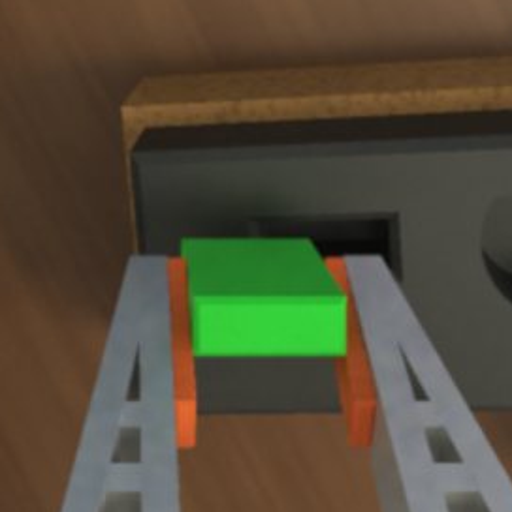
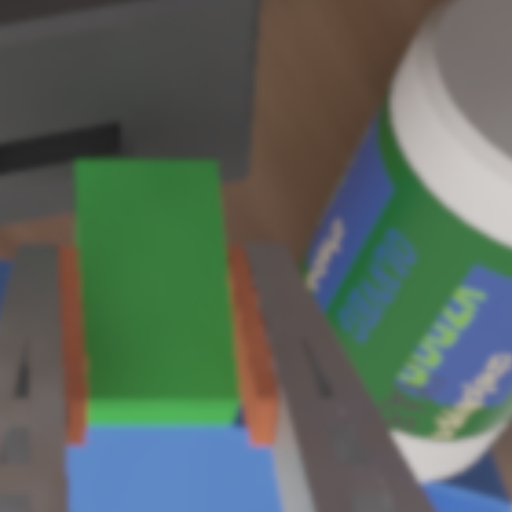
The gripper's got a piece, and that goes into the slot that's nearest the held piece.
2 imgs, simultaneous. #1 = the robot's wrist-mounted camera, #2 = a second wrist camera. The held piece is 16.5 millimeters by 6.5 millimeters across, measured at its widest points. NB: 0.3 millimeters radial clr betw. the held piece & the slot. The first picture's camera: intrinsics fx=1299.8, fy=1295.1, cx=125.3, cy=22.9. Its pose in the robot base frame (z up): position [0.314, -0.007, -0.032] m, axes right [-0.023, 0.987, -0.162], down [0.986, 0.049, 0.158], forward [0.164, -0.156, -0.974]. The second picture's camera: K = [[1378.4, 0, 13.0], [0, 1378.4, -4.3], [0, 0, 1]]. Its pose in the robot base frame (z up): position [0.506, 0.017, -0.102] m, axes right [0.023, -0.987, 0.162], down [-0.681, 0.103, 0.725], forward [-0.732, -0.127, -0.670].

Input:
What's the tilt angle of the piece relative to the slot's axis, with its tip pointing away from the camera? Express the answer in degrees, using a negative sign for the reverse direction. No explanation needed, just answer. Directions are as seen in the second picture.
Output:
-4.5
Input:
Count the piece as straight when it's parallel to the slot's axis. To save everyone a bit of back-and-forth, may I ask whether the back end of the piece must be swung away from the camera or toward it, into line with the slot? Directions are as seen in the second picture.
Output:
Toward
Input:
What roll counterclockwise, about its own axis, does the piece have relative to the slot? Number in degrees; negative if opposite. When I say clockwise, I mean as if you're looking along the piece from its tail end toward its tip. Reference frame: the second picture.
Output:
-4.7
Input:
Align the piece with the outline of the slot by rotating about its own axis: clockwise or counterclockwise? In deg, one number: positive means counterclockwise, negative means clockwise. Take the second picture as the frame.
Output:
4.7
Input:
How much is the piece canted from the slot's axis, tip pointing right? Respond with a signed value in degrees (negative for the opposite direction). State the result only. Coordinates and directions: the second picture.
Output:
10.3
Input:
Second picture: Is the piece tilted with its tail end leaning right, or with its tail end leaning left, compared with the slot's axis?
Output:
left
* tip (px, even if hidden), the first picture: [244, 262]
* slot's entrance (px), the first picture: [324, 249]
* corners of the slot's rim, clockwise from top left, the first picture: [257, 226], [389, 221], [392, 273], [261, 277]
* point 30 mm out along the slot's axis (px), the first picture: [321, 339]
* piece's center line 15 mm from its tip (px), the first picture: [256, 292]
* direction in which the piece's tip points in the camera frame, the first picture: [0.00, -0.05, 1.00]
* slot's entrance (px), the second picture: [53, 157]
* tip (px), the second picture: [144, 169]
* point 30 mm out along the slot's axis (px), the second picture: [104, 385]
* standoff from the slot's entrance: 4 mm
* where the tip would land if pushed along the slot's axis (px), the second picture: [136, 142]
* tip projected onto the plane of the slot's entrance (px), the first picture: [246, 252]
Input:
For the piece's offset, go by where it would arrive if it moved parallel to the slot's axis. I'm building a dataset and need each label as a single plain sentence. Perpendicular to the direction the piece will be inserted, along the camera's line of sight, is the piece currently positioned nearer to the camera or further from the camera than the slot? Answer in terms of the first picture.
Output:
It is positioned further from the camera.
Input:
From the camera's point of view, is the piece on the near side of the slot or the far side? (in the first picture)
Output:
The far side.
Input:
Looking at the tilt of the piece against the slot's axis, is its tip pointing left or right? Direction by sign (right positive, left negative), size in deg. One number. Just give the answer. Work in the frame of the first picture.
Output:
-8.6
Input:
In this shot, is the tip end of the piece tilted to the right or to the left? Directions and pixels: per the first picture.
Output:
It's tilted to the left.
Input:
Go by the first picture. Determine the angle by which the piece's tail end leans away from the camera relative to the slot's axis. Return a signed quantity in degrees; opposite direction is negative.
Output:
-7.3
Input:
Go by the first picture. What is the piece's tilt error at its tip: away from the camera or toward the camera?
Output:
The tip is off by 7.3° away from the camera.
